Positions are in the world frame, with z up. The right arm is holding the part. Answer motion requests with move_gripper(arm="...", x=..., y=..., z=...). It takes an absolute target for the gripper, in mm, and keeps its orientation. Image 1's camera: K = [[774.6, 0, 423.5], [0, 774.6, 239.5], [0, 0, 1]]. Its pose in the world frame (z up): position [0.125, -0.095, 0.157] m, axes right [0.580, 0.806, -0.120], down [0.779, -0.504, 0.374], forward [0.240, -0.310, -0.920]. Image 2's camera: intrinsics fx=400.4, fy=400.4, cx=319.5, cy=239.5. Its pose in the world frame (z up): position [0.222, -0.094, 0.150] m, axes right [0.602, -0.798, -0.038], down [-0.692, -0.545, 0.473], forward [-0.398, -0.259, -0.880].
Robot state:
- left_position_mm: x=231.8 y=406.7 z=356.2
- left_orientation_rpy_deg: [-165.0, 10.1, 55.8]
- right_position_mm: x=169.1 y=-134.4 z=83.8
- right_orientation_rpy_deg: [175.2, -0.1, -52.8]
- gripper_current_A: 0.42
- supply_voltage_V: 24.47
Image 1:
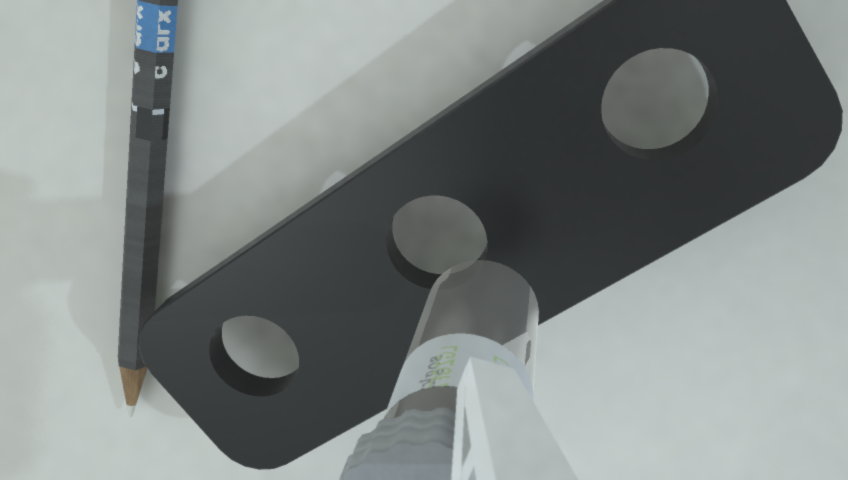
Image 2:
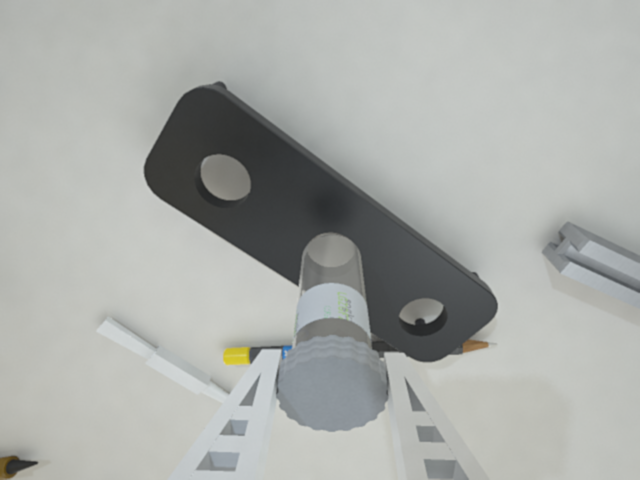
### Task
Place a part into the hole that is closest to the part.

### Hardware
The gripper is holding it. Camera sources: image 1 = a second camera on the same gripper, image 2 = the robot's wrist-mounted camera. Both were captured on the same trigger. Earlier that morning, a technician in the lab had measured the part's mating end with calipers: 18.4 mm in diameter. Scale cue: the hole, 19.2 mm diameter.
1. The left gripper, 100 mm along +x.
move_gripper(arm="left", x=331.8, y=406.7, z=356.2)

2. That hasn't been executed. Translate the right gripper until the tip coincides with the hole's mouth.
move_gripper(arm="right", x=160.7, y=-140.4, z=64.7)
